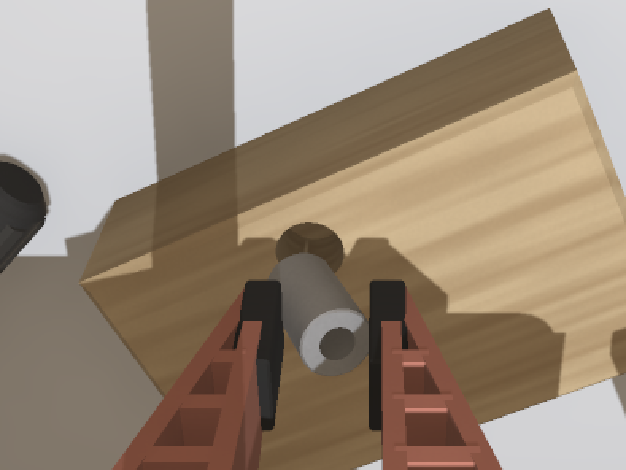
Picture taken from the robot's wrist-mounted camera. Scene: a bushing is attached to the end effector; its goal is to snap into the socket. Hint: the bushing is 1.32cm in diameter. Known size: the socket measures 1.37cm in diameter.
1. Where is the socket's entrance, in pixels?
[310, 252]

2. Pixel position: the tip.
[299, 285]

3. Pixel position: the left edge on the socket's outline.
[275, 248]

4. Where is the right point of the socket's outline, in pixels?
[344, 256]

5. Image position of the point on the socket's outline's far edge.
[306, 281]

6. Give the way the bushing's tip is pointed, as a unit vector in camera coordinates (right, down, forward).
[-0.33, -0.44, 0.83]

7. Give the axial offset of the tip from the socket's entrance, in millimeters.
12.3

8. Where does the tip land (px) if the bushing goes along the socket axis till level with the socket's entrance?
[303, 251]

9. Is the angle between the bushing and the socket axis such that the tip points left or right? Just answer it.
left

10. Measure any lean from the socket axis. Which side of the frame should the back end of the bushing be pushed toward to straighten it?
Left

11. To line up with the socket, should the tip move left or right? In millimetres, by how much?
1.3 mm right

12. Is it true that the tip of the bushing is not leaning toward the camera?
Yes
